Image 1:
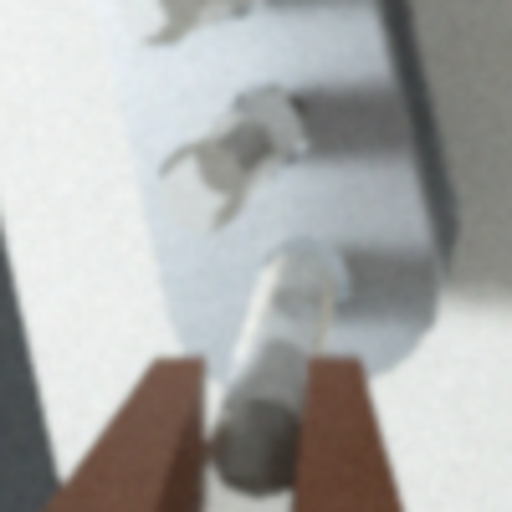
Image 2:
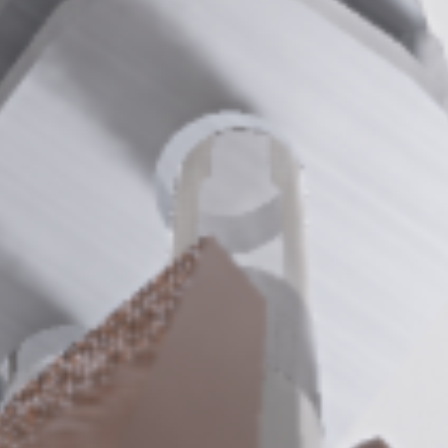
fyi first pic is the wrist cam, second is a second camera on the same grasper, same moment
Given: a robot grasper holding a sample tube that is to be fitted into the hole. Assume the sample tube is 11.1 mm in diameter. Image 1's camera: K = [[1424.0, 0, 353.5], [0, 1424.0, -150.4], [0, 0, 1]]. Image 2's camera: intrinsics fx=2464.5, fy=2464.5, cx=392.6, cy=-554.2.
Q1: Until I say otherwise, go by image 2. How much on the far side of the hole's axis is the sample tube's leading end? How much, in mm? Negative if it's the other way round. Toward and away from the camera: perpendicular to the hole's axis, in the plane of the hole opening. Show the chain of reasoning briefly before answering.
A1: Image 2: leading end at (239, 188), hole at (228, 183)
Image 1: leading end at (299, 284), hole at (304, 279)
Let g be the gap along the axis, d the offset away from image 2's camera, and s the offset to the right in image 2
s ≈ 0.9 mm
In image 2 it looks 0.5 mm out along the axis: 0.4 g + 0.92 d = 0.5
In image 1 it looks -0.3 mm across the axis (right is positive): -1.0 d - 0.07 s = -0.3
Solving: g = 0.7 mm, d = 0.2 mm
Final answer: +0.2
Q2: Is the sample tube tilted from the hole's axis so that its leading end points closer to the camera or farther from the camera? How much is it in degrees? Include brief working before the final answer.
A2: Leading end at (239, 188)
10 mm back along its center line: (239, 227)
If it were straight, that would be at (243, 240)
The difference has a component of 12.9 px closer to the camera
At about 11.79 px/mm, that's 12.9 / 11.79 = 1.1 mm
Its back end leans asin(1.1 / 10) = 6° that way, so its leading end points farther from the camera
Final answer: 6 degrees farther
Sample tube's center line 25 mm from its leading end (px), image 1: (282, 350)
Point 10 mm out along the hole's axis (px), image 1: (291, 300)
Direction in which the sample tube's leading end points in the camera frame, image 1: [0.05, -0.04, 1.00]
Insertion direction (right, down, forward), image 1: [0.15, 0.00, 0.99]
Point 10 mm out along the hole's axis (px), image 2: (232, 235)
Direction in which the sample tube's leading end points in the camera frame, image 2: [-0.06, -0.01, 1.00]
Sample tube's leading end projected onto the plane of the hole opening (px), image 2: (239, 185)
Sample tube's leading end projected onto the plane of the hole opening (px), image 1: (300, 283)
